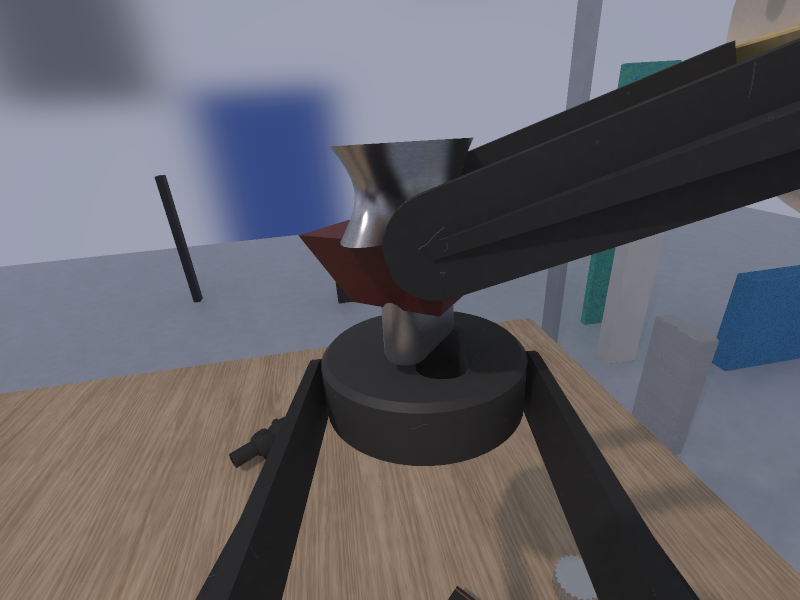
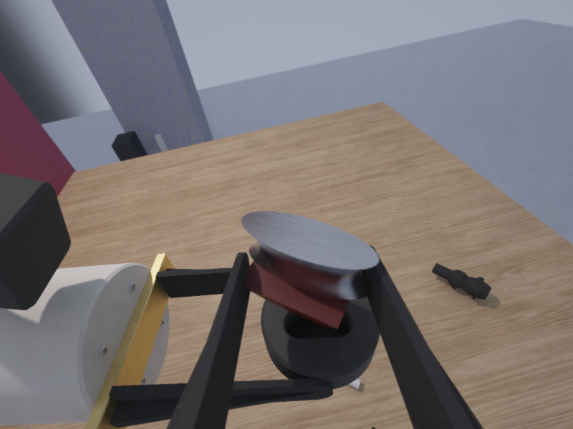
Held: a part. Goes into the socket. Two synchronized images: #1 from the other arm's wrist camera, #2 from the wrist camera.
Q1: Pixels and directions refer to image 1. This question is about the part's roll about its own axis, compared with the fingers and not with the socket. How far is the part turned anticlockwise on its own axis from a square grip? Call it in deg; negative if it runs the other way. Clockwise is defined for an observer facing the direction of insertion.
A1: -29
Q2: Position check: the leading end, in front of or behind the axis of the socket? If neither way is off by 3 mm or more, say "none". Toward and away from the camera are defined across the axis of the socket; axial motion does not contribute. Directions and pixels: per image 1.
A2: In front
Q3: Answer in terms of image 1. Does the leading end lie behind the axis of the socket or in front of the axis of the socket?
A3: In front
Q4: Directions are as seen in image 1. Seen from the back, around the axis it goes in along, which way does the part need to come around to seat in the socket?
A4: Counterclockwise
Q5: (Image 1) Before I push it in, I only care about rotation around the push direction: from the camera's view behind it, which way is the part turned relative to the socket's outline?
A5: Clockwise
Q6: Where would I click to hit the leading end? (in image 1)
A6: (421, 341)
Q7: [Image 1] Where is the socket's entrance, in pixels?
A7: (439, 347)
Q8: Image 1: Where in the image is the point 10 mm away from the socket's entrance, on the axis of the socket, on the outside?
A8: (438, 315)
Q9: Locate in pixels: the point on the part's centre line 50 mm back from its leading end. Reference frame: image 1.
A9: (413, 144)
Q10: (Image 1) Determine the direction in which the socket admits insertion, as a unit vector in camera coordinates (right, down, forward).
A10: [0.06, 0.92, 0.38]
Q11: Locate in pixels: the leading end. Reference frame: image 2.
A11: (307, 308)
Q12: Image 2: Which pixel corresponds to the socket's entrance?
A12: (318, 322)
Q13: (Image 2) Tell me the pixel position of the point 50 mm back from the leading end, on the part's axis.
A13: (303, 238)
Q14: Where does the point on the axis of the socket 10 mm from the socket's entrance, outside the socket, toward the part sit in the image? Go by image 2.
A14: (318, 312)
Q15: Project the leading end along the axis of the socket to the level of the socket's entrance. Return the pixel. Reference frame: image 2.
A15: (307, 313)
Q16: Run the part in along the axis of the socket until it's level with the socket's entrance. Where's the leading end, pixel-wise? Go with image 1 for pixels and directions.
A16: (422, 355)
